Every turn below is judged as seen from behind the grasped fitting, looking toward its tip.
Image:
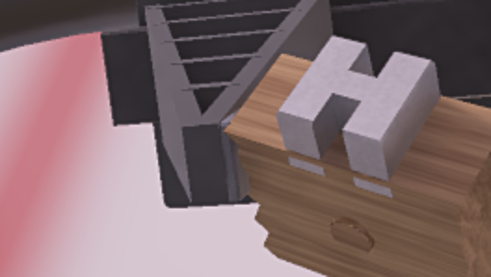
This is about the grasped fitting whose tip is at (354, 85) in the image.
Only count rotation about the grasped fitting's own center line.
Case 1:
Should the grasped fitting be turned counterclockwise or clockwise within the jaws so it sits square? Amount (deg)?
Clockwise, 24 degrees
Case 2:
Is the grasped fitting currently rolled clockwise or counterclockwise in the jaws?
Counterclockwise
